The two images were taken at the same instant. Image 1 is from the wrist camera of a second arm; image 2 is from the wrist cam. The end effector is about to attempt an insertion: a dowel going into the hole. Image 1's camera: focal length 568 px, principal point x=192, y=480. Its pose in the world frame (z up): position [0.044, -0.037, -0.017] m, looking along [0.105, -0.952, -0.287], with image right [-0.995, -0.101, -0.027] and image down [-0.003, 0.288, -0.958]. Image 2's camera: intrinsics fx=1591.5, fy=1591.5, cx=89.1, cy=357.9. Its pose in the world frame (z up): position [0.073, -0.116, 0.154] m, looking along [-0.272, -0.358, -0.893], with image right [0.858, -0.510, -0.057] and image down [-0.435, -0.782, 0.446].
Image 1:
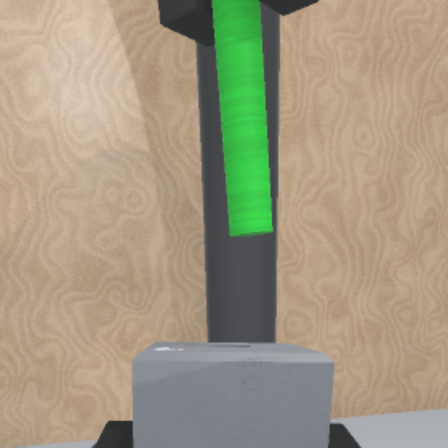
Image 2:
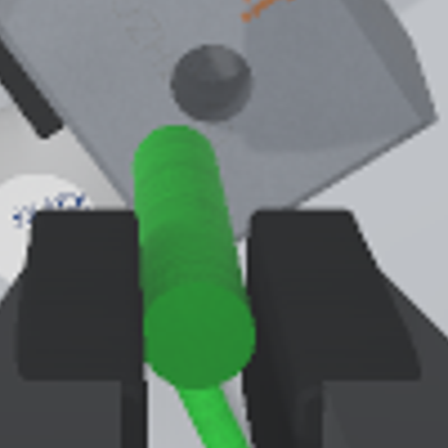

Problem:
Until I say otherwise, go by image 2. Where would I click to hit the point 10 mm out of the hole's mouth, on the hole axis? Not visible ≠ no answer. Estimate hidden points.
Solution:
x=210, y=113
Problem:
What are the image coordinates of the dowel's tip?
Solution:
x=174, y=165
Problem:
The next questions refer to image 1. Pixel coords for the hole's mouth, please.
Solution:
x=230, y=346
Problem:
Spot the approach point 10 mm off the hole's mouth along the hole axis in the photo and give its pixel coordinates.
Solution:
x=231, y=297
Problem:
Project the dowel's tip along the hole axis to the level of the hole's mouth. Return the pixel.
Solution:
x=247, y=346
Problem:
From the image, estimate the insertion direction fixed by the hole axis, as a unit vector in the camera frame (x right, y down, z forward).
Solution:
[-0.01, 0.96, 0.28]
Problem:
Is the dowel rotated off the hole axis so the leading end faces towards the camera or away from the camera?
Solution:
Away
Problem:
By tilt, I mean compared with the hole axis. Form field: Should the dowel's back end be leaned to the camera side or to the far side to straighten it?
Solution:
The back end should be leaned 3° to the far side.
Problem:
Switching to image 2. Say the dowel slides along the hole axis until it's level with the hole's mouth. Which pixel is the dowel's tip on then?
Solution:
x=181, y=94
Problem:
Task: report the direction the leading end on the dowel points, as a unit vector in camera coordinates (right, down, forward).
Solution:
[0.01, -0.38, 0.92]
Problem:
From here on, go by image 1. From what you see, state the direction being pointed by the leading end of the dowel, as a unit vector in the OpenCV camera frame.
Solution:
[0.10, 0.94, 0.32]
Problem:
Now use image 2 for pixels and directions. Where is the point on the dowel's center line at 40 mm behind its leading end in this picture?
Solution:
x=192, y=300
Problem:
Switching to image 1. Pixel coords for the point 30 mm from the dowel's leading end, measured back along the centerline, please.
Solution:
x=239, y=61
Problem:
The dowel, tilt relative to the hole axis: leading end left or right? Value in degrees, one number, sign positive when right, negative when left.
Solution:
+6
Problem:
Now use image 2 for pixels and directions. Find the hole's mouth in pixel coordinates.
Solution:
x=211, y=84
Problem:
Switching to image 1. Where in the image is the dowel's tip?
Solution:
x=251, y=234
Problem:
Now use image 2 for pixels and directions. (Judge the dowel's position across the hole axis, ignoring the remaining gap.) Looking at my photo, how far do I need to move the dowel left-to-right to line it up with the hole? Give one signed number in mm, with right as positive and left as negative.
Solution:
+3.4 mm
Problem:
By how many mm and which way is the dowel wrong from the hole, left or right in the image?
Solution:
3.4 mm left
